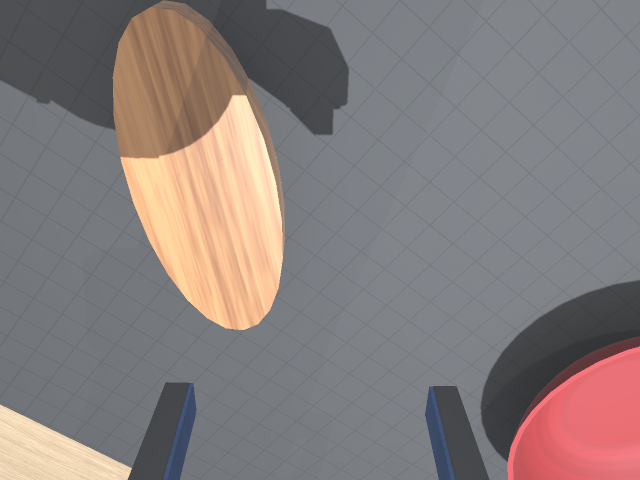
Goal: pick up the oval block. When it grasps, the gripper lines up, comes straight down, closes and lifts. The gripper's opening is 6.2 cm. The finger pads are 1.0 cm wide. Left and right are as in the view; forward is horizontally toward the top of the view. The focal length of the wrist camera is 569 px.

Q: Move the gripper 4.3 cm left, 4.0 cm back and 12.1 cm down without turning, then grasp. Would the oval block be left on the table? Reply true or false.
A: false
